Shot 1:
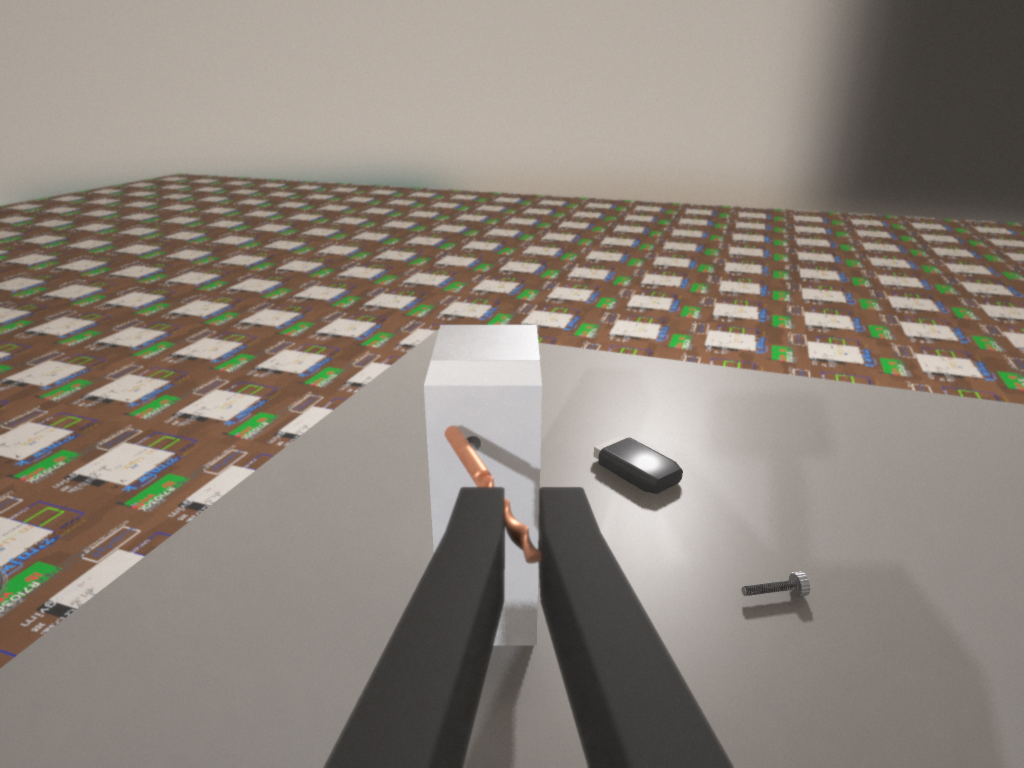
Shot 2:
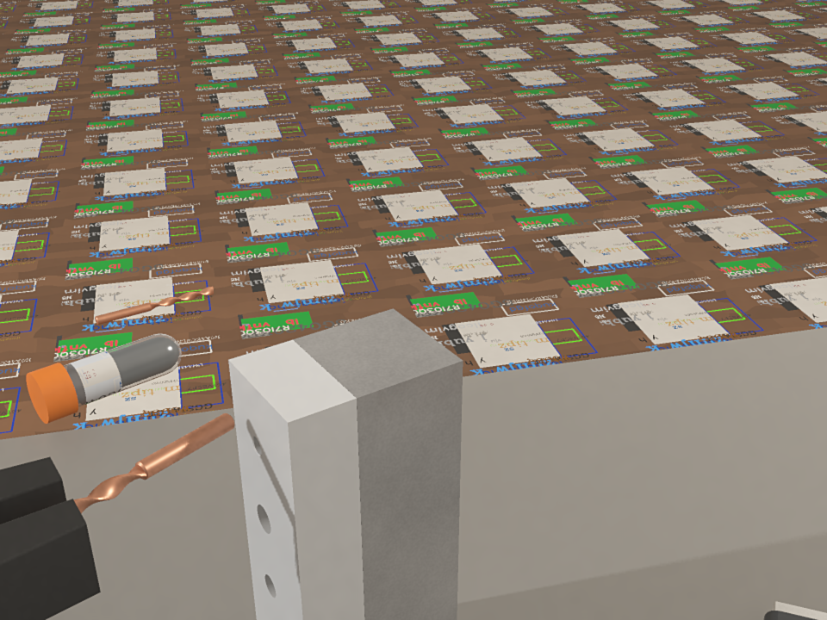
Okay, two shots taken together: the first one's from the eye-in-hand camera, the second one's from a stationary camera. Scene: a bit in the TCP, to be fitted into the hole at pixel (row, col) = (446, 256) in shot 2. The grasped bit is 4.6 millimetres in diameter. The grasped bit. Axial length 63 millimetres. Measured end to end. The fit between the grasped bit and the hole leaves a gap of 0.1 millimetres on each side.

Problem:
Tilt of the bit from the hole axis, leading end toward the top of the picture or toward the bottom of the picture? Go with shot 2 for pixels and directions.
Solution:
up
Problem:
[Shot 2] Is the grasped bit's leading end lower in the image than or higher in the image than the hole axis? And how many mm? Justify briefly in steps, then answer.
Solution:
Leading end at x=229, y=420, hole at x=256, y=446
Gap along the axis ≈ 4.4 mm
Pushed straight in, it lands at x=245, y=415
Its miss has a component of 33.0 px toward the top of the picture
Scale that way ≈ 3.95 px/mm
Offset = 33.0 / 3.95 = 8.4 mm
=> 8.4 mm higher
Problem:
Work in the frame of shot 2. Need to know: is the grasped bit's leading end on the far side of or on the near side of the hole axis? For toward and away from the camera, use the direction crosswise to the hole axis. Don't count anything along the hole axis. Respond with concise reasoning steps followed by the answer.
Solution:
Shot 2: leading end at x=229, y=420, hole at x=256, y=446
Shot 1: leading end at x=451, y=432, hole at x=472, y=443
Let g be the gap along the axis, d the offset away from shot 2's camera, and s the offset downward in shot 2
s ≈ -8.4 mm
In shot 2 it looks 4.4 mm out along the axis: 0.95 g + 0.3 d + 0.01 s = 4.4
In shot 1 it looks -6.2 mm across the axis (right is positive): -0.73 d + 0.69 s = -6.2
Solving: g = 4.5 mm, d = 0.6 mm
=> far side
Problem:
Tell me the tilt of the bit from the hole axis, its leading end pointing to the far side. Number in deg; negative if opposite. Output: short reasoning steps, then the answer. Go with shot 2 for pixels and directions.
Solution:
If it were straight, the bit would be seen about 73° from end-on
It's seen about 55° from end-on
Its tail end leans 73 - 55 = 18° to the near side, so its leading end points to the far side
=> 18
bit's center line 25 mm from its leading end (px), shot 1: x=478, y=472
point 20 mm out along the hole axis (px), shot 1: x=469, y=481
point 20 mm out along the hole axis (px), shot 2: x=181, y=473
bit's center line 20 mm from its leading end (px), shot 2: x=168, y=455
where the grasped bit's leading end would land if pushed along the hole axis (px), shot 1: x=453, y=424
